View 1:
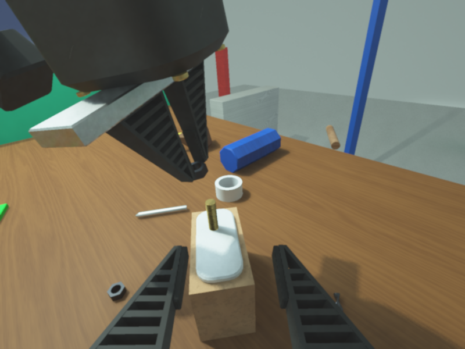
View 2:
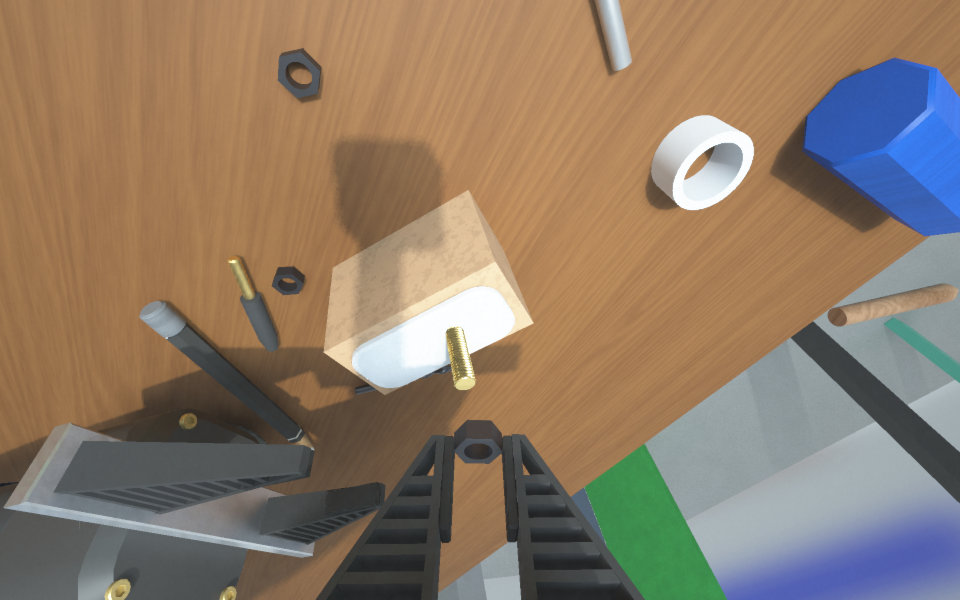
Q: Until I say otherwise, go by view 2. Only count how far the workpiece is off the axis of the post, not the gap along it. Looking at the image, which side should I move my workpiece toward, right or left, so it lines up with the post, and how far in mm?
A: Left, 1 mm

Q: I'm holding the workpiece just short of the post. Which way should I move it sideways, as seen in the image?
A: Left.

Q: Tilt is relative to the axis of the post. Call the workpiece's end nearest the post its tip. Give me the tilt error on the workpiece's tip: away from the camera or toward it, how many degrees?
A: Away from the camera, 8°

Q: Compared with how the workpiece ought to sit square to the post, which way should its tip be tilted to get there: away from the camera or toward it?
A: Toward it

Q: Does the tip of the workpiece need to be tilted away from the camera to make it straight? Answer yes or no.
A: no

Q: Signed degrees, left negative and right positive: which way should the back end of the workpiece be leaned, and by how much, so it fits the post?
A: +10°

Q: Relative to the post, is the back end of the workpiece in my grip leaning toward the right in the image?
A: No

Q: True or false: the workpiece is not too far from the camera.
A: True
